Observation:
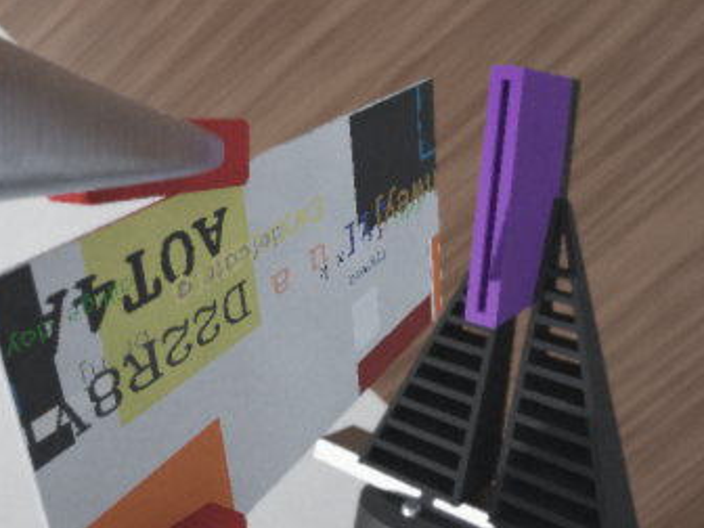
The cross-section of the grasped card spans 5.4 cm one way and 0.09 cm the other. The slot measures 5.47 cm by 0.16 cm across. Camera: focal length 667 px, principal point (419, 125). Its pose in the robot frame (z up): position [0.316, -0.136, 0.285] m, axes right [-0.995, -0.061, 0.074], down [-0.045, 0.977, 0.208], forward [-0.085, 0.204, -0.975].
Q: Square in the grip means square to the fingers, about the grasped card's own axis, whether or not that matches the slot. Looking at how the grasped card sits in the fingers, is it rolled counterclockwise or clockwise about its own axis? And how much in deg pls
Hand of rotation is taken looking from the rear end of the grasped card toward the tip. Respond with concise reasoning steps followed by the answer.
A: Across its tip, its midline runs from (431, 83) to (440, 305)
Square in the fingers, that would run from (419, 83) to (452, 308)
So it's rolled about 7° clockwise
Answer: clockwise, 7°

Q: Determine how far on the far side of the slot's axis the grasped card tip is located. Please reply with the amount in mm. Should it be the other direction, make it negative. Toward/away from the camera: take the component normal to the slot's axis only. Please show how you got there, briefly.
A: Tip at (436, 201), slot at (493, 196)
Gap along the axis ≈ 19.6 mm
Pushed straight in, it lands at (476, 193)
Its miss has a component of 15.9 px away from the camera
Scale that way ≈ 3.84 px/mm
Offset = 15.9 / 3.84 = 4.1 mm
Answer: 4.1

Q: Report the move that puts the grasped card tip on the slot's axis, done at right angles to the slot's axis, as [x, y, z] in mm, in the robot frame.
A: [-3.6, -0.2, 2.5]

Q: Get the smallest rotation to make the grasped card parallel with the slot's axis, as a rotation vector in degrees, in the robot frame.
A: [14, 0, -10]

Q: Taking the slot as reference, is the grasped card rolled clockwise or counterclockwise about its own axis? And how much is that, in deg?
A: clockwise, 1°

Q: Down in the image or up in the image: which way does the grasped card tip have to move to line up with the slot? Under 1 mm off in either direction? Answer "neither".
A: down

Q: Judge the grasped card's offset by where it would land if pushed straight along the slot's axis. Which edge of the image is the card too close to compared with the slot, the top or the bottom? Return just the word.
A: top

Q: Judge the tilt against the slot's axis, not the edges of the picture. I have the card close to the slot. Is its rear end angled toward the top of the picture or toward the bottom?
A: Bottom

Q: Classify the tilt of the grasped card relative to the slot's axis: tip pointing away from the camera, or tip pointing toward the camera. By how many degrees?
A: toward, 6°

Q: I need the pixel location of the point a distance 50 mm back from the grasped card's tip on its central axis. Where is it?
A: (271, 326)

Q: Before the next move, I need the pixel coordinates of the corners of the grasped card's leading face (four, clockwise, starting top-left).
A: (429, 83), (433, 84), (442, 306), (438, 305)

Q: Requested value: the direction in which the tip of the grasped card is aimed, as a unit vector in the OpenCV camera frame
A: [0.52, -0.29, 0.80]

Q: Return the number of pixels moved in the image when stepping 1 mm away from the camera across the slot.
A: 3.9

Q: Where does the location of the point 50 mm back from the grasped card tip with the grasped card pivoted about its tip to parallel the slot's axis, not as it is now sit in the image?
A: (270, 231)

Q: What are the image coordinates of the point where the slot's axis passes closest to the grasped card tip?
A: (454, 204)

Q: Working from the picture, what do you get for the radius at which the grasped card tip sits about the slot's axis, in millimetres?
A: 4.4 mm
